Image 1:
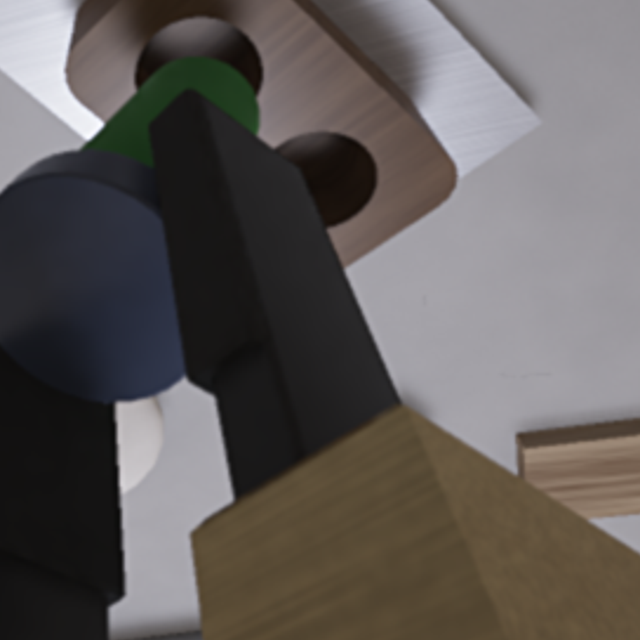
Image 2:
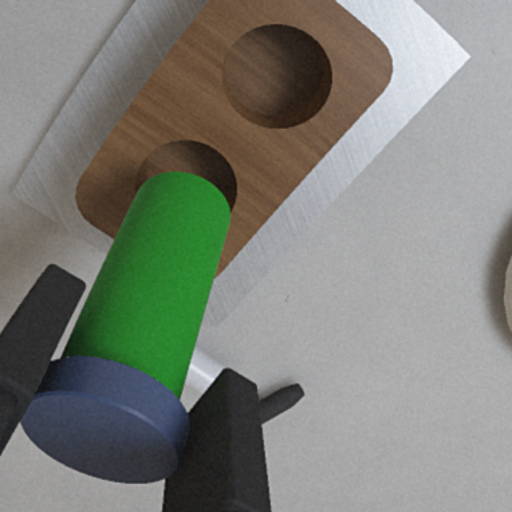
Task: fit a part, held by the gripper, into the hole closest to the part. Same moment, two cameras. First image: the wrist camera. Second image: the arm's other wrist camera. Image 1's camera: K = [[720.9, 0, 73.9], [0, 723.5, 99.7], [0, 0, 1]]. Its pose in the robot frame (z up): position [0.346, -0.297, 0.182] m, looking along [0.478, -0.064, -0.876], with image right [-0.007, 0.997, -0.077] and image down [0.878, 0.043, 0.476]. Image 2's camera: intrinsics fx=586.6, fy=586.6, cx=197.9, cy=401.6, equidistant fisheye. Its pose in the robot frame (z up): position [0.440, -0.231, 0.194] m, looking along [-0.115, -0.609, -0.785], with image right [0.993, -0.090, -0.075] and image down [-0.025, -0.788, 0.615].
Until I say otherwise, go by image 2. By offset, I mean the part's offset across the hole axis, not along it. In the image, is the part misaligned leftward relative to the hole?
No
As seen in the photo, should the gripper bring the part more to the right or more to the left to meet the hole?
It should bring it more to the left.
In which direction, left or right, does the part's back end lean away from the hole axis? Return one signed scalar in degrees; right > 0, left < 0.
-3
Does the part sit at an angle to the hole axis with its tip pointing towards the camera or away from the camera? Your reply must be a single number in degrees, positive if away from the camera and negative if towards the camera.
-19
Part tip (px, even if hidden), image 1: (200, 112)
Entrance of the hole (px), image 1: (198, 77)
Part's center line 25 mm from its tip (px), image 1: (171, 155)
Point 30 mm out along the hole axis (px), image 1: (209, 148)
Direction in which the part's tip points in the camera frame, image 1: [0.36, -0.29, 0.89]
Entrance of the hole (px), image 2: (185, 189)
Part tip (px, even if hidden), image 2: (183, 207)
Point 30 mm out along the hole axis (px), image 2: (173, 226)
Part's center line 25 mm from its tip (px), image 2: (159, 271)
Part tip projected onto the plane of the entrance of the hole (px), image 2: (189, 190)
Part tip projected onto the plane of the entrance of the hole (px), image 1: (195, 81)
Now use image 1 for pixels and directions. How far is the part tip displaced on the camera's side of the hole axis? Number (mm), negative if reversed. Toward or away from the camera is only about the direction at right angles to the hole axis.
-1
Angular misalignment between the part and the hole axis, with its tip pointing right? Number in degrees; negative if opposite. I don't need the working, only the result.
+14
